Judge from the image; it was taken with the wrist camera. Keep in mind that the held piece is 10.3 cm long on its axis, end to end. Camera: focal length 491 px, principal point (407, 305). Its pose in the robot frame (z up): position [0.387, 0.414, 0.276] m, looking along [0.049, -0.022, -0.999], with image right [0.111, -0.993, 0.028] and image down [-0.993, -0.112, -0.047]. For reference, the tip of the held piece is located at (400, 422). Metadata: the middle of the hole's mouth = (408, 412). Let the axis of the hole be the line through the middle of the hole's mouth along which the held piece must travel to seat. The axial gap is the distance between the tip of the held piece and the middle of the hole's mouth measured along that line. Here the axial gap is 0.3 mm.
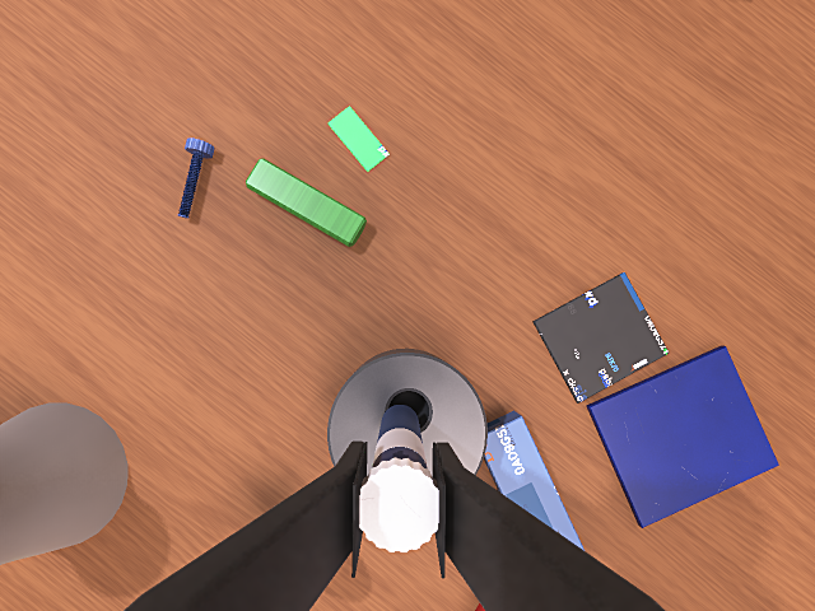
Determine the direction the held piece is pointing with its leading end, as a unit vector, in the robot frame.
[0.01, -0.01, -1.00]
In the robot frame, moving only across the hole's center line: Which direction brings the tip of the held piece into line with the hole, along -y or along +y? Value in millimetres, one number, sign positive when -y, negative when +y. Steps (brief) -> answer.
Move right ≈ 4.0 mm, along [0.11, -0.99, 0.00]
Move toward the bottom of the picture ≈ -4.8 mm, along [-0.99, -0.11, 0.00]
y: 4.0 × -0.99 + -4.8 × -0.11 = -3.4 mm
So: 3.4
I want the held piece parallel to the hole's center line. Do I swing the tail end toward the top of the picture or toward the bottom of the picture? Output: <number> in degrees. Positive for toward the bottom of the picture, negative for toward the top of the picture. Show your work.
Leading end at (400, 422)
50 mm back along its center line: (399, 451)
If it were straight, that would be at (401, 450)
The difference has a component of 1.7 px toward the bottom of the picture
At about 2.85 px/mm, that's 1.7 / 2.85 = 0.6 mm
Its tail end leans asin(0.6 / 50) = 1° that way, so its leading end points toward the top of the picture
So: -1
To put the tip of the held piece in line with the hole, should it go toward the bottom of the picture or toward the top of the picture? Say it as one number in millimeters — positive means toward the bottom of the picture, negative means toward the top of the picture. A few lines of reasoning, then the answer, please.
Leading end at (400, 422), hole at (408, 412)
Gap along the axis ≈ 0.3 mm
Pushed straight in, it lands at (400, 422)
Its miss has a component of 10.6 px toward the bottom of the picture
Scale that way ≈ 2.21 px/mm
Offset = 10.6 / 2.21 = 4.8 mm
So: -4.8
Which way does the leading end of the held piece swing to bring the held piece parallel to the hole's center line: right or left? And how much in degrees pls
Left, 1°
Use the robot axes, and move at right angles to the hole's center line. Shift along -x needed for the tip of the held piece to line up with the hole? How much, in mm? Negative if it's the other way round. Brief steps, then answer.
Move right ≈ 4.0 mm, along [0.11, -0.99, 0.00]
Move toward the bottom of the picture ≈ -4.8 mm, along [-0.99, -0.11, 0.00]
x: 4.0 × 0.11 + -4.8 × -0.99 = 5.2 mm
So: -5.2
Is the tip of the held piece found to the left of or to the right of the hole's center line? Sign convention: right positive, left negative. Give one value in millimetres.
-4.0
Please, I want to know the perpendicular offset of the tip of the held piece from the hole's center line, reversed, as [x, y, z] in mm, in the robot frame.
[5.2, -3.4, 0.0]
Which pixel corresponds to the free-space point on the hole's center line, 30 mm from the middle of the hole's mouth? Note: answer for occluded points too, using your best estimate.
(411, 425)
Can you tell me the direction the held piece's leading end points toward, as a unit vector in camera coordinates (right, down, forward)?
[-0.01, 0.03, 1.00]
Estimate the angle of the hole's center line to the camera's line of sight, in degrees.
10°
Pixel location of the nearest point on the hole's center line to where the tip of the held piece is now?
(408, 412)
